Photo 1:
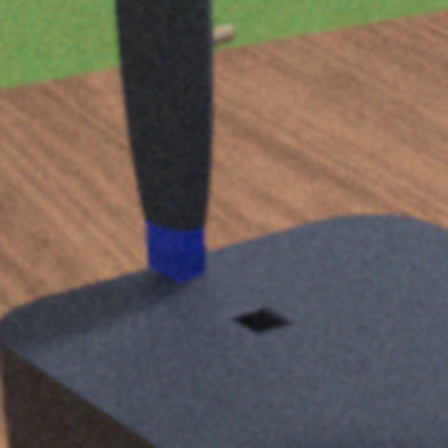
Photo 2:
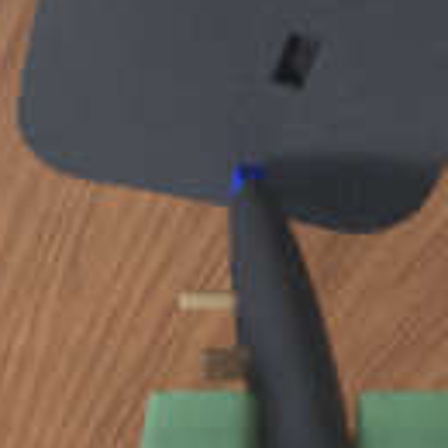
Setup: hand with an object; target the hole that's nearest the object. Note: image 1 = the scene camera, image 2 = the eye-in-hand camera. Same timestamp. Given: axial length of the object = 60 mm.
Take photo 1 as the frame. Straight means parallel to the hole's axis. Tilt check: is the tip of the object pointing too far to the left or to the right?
left
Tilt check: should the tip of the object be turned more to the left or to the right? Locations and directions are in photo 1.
right
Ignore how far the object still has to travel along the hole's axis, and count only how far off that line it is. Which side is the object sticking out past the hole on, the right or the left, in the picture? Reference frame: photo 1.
left
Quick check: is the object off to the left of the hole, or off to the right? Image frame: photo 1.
It's off to the left.
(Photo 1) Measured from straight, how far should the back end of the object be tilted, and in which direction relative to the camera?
5°, away from the camera
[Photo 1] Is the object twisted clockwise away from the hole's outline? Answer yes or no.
No
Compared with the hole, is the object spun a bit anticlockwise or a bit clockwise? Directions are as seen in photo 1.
anticlockwise
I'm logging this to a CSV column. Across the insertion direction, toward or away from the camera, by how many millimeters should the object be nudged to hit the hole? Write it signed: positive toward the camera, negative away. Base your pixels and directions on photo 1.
17
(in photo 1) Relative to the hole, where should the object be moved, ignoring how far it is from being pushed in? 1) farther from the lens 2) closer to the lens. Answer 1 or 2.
2
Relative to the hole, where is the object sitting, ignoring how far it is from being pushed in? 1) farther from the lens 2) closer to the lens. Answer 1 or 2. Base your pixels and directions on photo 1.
1
